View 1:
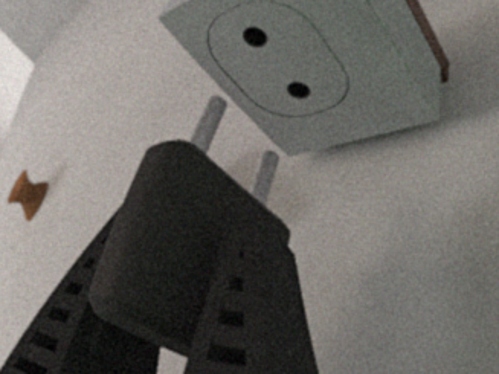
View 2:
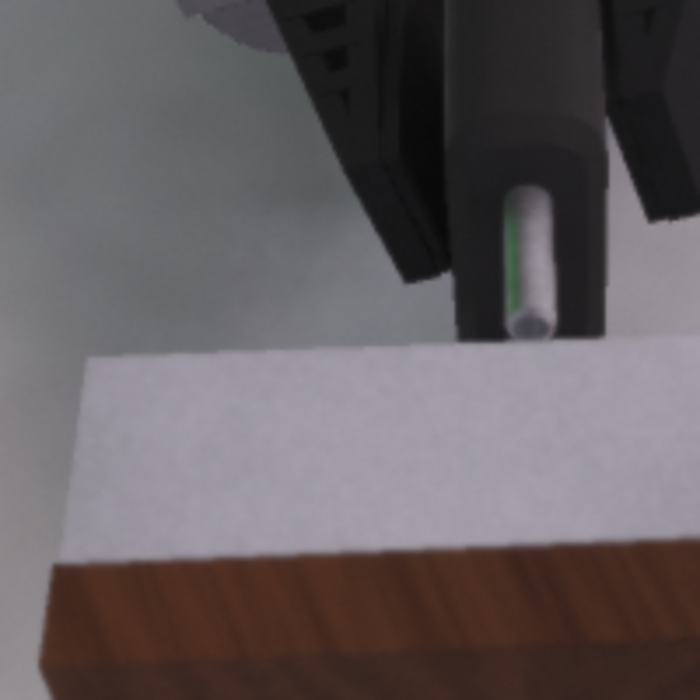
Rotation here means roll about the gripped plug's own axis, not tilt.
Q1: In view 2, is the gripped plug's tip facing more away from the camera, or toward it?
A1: Toward
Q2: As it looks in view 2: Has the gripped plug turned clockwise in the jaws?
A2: Yes
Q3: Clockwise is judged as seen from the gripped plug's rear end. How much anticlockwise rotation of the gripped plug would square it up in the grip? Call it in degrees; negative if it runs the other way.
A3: -17
